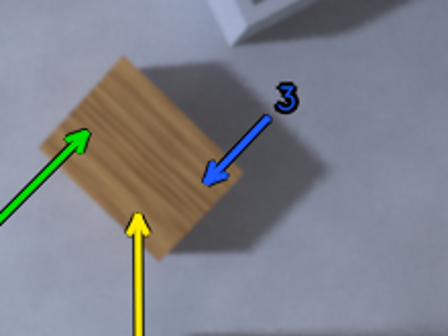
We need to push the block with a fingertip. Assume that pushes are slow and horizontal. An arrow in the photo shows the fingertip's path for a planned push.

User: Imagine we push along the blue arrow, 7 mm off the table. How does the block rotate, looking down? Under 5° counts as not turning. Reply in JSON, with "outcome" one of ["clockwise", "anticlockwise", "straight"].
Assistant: {"outcome": "clockwise"}
